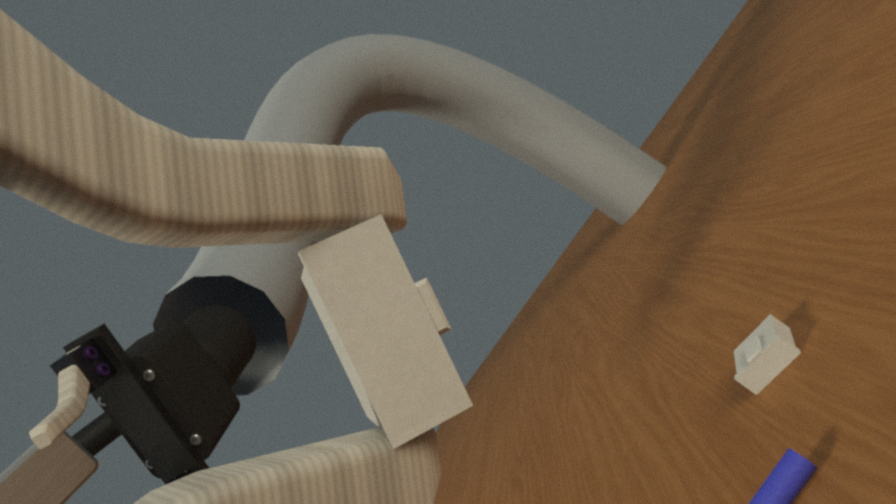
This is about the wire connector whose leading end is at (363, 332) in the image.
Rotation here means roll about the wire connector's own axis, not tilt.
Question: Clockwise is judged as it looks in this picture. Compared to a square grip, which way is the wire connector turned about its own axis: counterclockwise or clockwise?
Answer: counterclockwise
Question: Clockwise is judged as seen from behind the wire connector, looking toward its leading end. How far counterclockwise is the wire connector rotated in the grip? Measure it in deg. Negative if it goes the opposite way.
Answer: 18
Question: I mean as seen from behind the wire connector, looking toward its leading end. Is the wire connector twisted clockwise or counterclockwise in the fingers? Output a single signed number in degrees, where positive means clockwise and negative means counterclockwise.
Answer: -18
